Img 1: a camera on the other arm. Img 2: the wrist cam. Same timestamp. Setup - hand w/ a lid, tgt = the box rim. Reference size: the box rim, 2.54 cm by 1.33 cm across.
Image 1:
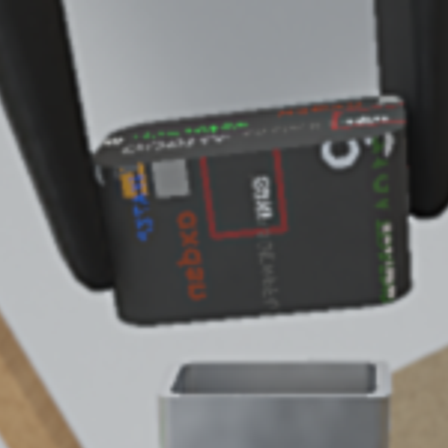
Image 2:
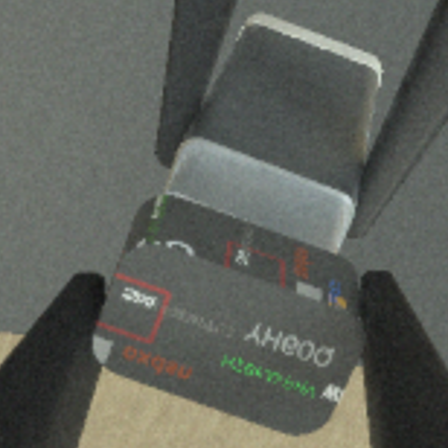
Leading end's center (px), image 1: x=266, y=287
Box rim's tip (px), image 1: x=275, y=377
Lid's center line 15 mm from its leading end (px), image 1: x=249, y=140
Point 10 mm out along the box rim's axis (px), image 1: x=274, y=287
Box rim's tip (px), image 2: x=236, y=261
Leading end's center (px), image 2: x=233, y=285
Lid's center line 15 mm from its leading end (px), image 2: x=227, y=338
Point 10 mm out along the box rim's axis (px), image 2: x=224, y=296
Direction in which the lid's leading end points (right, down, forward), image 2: [0.08, -0.43, 0.90]
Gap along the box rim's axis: 10.6 mm
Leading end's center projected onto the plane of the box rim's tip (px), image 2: x=246, y=248
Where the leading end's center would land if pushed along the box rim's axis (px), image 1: x=267, y=385

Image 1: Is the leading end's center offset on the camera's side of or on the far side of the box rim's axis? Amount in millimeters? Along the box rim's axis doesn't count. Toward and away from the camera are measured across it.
Camera's side, 2.4 mm

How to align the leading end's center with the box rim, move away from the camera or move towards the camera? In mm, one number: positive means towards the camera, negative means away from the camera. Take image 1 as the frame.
-2.4

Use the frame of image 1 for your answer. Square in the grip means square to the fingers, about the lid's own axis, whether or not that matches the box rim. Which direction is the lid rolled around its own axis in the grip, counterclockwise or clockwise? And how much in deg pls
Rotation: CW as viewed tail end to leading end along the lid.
Clockwise, 22.2°

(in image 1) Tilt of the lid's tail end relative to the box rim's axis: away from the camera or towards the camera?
Towards

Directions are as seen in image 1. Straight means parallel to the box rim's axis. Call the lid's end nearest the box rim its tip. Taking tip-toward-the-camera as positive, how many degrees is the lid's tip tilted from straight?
-5.1 degrees

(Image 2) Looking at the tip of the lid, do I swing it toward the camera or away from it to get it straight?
Toward

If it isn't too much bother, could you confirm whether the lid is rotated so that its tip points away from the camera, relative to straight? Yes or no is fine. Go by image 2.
Yes
